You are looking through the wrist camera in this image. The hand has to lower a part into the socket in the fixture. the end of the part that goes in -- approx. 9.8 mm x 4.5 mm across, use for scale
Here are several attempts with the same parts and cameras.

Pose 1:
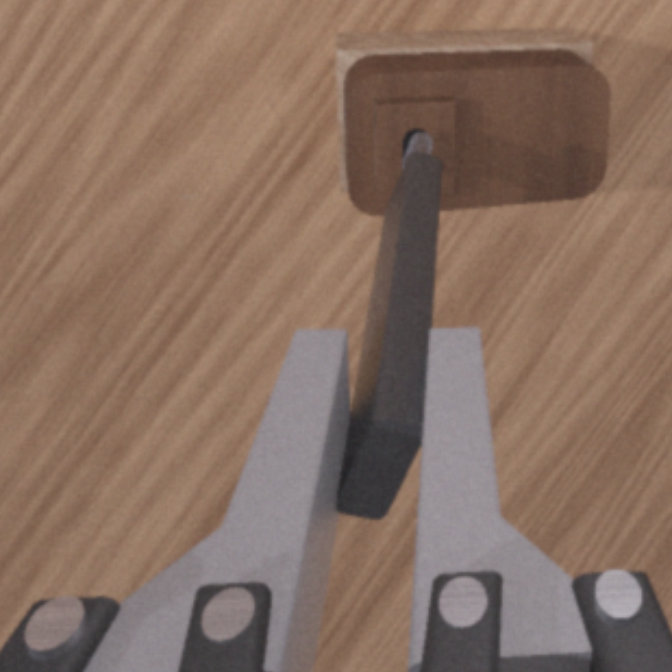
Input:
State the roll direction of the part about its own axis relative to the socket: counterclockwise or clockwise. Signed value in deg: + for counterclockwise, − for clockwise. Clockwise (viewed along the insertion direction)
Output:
-19
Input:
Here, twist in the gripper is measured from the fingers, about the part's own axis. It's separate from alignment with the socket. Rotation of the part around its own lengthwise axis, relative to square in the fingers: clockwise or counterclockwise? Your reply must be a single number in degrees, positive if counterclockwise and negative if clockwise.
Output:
-19
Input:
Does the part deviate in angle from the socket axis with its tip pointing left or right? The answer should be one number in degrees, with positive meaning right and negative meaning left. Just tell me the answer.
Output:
13
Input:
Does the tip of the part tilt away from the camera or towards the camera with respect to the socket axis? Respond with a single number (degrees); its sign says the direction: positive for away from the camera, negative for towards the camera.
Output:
-7
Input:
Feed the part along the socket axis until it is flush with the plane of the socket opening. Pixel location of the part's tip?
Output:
(416, 146)
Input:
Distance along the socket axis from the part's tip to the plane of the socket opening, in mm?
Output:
2 mm

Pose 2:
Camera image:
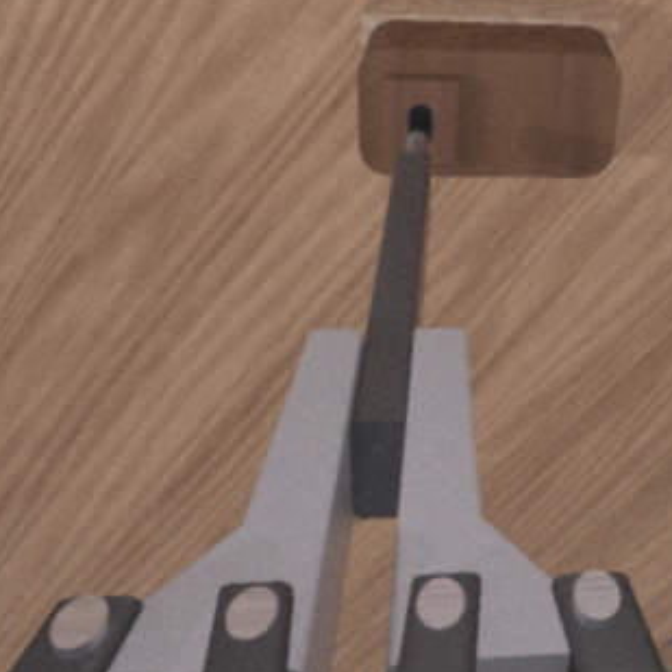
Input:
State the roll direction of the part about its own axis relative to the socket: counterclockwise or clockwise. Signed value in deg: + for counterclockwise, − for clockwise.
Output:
0
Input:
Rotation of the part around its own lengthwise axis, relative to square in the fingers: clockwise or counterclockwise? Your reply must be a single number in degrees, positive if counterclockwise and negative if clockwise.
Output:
0
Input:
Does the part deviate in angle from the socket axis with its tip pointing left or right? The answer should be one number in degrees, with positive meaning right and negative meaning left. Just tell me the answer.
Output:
0
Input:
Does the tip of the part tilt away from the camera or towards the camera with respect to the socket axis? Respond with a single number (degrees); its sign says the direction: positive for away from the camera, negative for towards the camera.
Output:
0
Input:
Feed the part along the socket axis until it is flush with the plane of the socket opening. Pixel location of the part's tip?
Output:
(420, 125)
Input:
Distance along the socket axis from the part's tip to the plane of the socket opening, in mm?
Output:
11 mm

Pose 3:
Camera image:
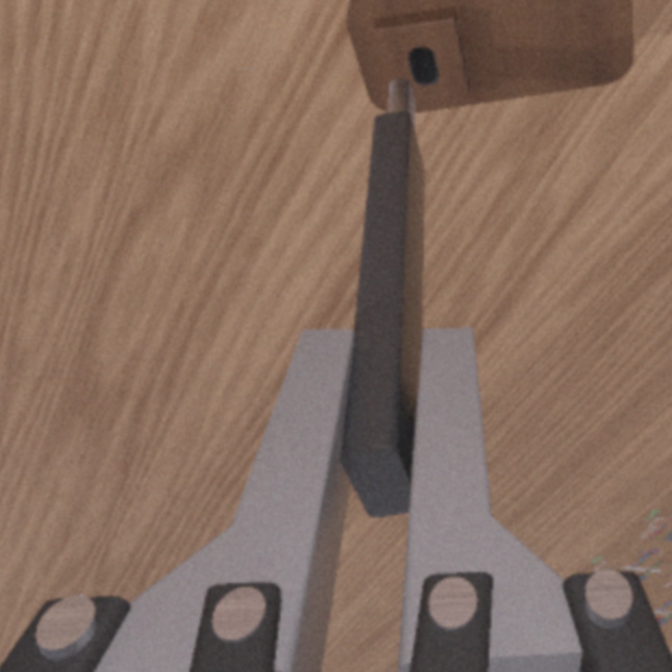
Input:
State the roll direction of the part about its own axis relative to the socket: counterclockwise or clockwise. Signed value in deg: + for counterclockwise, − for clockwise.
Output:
-1
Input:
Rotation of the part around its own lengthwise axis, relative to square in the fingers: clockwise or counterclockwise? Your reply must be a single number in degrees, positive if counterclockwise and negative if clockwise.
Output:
10
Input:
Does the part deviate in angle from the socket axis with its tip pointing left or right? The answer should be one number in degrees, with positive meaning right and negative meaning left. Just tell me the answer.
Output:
0
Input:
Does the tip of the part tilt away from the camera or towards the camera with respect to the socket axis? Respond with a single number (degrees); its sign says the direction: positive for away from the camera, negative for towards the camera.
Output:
0
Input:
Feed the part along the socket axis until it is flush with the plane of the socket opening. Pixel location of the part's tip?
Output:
(404, 69)
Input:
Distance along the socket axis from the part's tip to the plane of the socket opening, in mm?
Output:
9 mm

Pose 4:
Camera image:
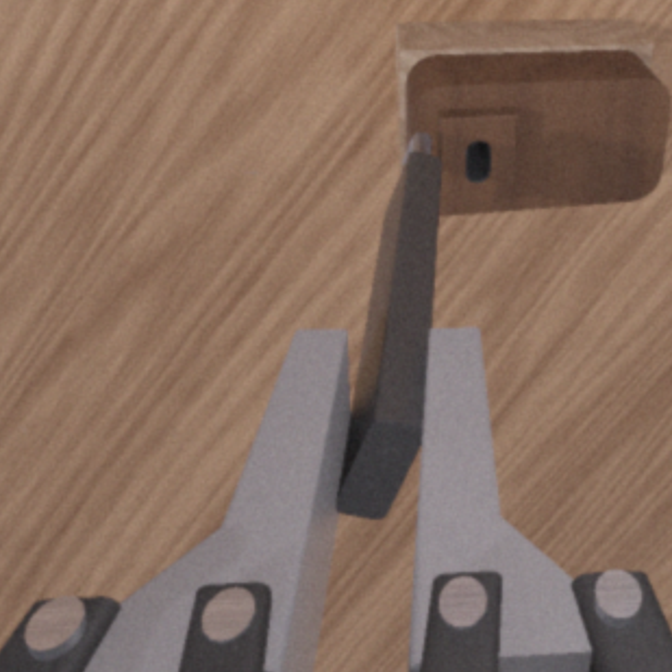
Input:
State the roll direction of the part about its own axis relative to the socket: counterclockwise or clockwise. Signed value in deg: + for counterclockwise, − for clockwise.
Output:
-19
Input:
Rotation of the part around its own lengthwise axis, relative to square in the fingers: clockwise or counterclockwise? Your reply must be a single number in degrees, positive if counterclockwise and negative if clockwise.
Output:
-19
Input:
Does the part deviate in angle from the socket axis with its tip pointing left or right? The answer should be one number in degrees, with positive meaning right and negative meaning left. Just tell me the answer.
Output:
8
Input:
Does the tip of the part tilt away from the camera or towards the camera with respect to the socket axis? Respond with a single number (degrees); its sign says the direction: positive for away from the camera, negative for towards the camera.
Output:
0
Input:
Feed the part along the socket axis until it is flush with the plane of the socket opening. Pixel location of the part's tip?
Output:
(417, 147)
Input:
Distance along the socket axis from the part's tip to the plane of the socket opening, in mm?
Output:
1 mm

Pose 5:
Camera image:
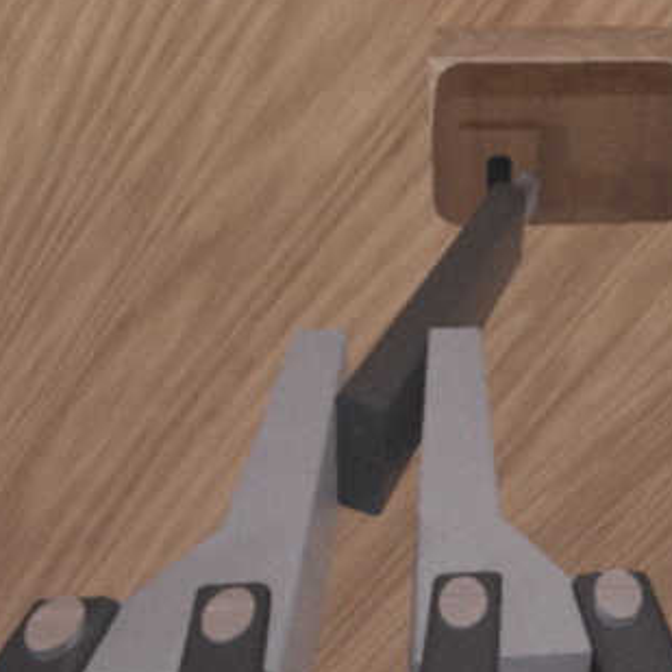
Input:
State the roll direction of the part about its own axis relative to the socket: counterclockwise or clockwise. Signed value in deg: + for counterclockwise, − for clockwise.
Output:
-2
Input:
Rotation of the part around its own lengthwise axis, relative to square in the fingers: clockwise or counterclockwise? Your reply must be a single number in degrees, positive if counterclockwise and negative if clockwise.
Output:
-1
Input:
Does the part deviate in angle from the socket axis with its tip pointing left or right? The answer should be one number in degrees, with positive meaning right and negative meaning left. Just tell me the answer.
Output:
19
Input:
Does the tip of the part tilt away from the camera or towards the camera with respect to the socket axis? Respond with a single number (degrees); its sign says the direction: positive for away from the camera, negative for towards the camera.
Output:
10
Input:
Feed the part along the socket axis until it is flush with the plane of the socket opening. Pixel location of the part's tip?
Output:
(528, 187)
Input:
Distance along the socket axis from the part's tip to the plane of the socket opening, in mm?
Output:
1 mm

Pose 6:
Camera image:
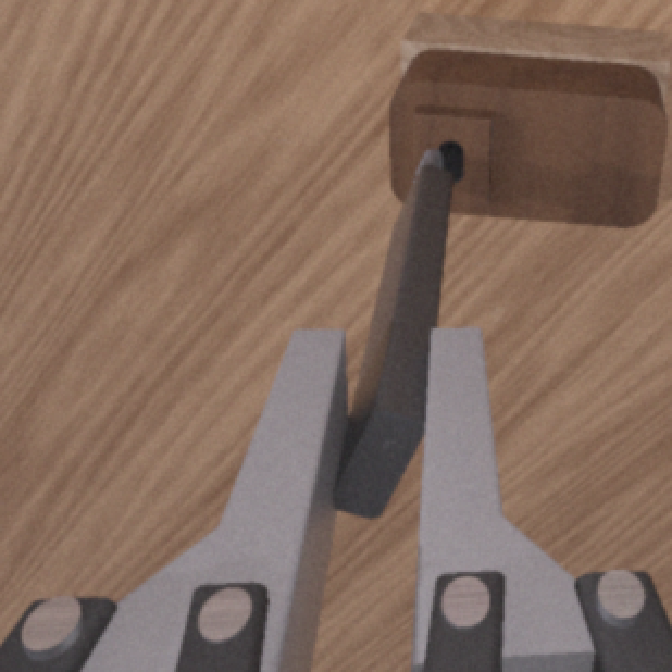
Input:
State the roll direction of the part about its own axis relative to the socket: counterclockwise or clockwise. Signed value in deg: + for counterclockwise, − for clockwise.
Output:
-22
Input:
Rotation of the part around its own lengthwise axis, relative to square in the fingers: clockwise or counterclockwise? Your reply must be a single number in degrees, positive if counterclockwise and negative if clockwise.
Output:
-22
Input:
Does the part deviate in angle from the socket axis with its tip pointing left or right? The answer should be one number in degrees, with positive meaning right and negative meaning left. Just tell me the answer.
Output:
-5
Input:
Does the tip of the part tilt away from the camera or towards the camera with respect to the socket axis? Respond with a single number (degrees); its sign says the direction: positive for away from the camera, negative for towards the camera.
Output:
5
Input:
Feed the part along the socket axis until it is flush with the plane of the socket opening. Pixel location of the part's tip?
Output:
(430, 164)
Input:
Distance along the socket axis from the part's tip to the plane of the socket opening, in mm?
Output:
1 mm

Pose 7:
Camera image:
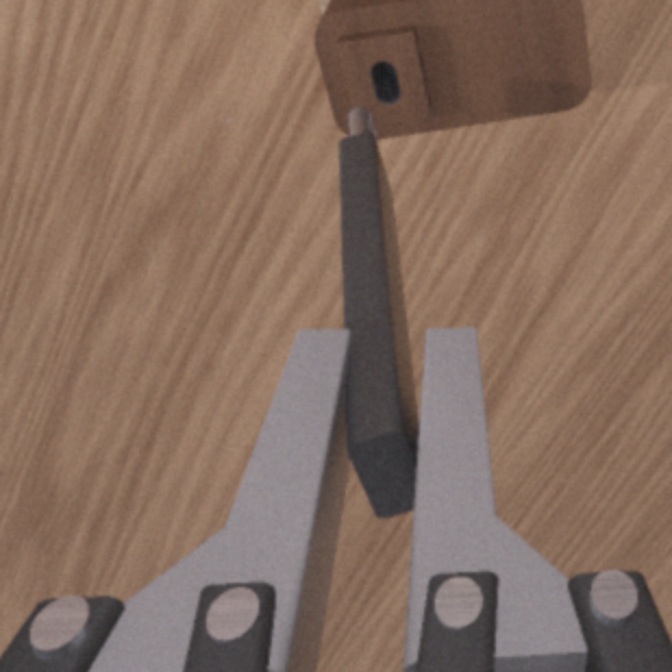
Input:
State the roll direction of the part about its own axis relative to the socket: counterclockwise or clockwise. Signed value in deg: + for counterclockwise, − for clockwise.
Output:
1
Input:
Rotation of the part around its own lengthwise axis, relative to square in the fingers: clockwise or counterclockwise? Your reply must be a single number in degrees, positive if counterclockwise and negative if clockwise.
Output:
12
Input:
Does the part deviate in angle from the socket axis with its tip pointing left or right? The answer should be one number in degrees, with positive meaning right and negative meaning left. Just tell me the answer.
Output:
-11
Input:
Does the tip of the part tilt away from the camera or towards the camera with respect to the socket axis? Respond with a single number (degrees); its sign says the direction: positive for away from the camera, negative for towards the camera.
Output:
-4
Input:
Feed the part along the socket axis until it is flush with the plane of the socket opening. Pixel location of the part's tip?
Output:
(370, 94)
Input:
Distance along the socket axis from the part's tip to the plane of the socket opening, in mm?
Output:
14 mm
